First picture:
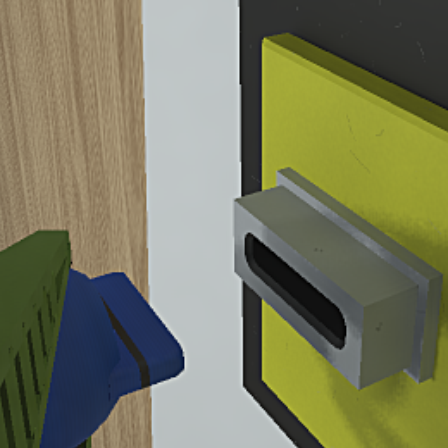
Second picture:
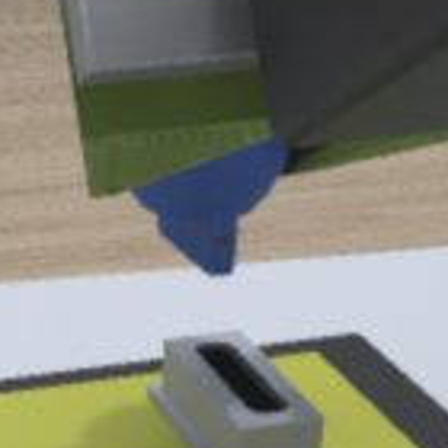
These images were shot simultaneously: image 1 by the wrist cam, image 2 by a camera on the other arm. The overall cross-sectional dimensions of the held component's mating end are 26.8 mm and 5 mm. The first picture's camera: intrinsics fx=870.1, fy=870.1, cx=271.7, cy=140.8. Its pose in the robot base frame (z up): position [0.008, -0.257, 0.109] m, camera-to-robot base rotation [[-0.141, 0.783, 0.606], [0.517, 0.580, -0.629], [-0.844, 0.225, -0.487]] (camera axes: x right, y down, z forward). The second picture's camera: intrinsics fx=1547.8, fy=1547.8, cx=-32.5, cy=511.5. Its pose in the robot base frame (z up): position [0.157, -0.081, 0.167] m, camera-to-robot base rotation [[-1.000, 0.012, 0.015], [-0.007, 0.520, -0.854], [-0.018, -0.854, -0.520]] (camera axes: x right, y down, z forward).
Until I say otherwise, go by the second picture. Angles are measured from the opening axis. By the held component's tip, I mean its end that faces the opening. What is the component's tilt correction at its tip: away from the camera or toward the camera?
The tip needs 2° away from the camera.

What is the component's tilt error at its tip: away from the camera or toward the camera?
The tip is off by 2° toward the camera.

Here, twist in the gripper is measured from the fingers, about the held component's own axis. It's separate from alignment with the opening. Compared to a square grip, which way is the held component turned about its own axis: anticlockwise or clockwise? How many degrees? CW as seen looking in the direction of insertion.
0°

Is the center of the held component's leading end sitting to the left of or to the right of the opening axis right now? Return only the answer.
Left

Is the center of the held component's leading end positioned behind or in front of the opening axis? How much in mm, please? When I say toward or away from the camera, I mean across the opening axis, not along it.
Behind, 8 mm

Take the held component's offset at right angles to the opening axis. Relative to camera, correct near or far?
Near
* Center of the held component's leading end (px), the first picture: (151, 318)
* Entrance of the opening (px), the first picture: (291, 287)
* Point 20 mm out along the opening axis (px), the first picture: (180, 328)
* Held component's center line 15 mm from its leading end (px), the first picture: (61, 347)
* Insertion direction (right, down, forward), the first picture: [0.84, -0.22, 0.49]
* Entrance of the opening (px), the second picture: (240, 376)
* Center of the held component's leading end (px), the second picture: (194, 251)
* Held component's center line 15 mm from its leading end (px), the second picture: (198, 169)
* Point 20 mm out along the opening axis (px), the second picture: (248, 271)
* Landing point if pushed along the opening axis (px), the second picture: (188, 353)
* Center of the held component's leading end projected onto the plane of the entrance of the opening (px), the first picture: (254, 281)
